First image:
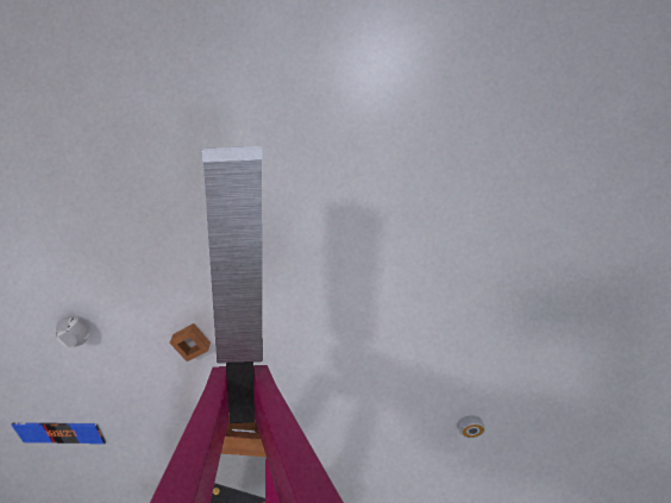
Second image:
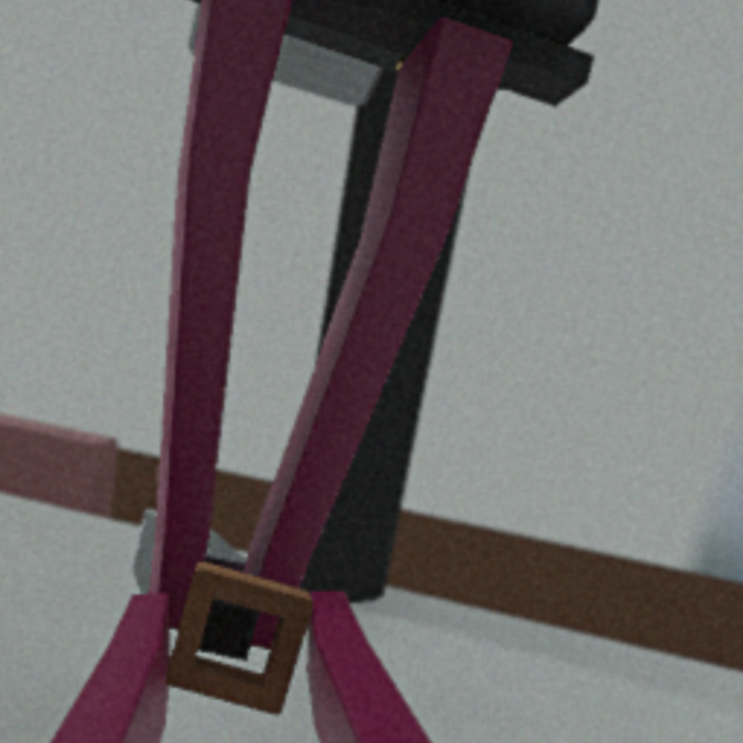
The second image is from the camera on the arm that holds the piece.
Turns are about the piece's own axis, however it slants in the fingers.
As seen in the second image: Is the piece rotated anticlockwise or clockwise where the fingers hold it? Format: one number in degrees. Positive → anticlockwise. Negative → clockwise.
-16

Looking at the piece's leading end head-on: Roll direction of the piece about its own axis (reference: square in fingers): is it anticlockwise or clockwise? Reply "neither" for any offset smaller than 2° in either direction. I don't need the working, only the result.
anticlockwise
